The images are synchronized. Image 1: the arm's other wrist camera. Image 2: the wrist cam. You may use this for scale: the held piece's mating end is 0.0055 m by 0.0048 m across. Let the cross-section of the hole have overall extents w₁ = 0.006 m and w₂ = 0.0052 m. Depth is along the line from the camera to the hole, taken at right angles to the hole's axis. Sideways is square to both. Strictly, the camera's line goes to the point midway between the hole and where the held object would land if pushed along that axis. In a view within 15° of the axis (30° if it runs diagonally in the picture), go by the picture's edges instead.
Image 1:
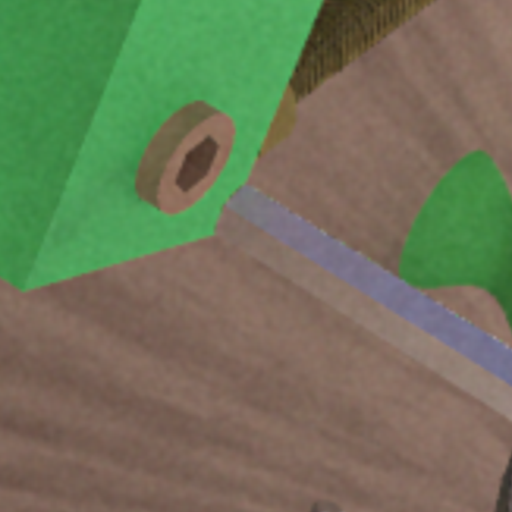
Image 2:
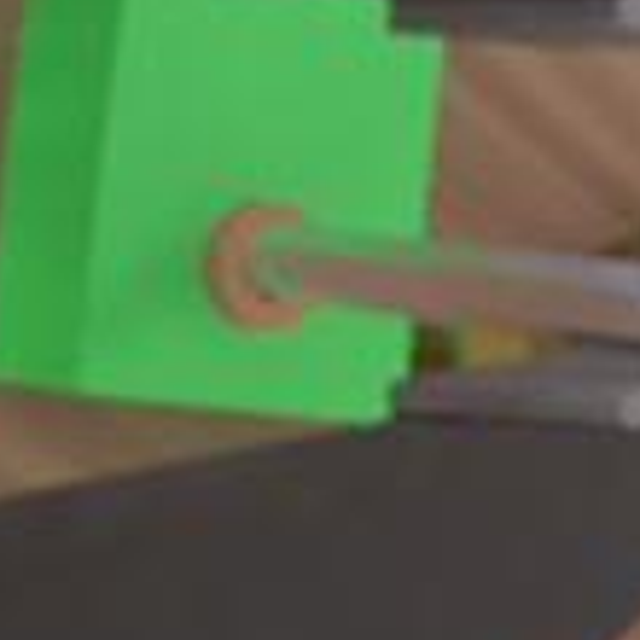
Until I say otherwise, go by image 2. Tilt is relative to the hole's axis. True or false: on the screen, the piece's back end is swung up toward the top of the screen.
False
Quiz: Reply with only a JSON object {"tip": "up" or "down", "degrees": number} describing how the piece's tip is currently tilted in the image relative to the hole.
{"tip": "up", "degrees": 3}
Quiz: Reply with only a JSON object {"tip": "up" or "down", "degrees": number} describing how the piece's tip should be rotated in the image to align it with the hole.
{"tip": "down", "degrees": 3}
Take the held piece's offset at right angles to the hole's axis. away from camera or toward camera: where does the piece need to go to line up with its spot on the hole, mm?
away from camera, 4.4 mm
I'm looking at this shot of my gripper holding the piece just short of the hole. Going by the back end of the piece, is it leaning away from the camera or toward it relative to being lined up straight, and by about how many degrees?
Away from the camera, 3°
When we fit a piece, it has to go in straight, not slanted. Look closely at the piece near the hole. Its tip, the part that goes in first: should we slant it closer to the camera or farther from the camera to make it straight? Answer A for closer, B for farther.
B
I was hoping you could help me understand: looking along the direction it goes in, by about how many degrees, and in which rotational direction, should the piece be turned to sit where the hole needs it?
9° clockwise
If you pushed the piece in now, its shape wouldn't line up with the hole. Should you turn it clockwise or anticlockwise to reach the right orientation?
Turn it clockwise.
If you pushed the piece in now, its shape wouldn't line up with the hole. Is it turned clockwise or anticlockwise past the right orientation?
It's turned anticlockwise past it.
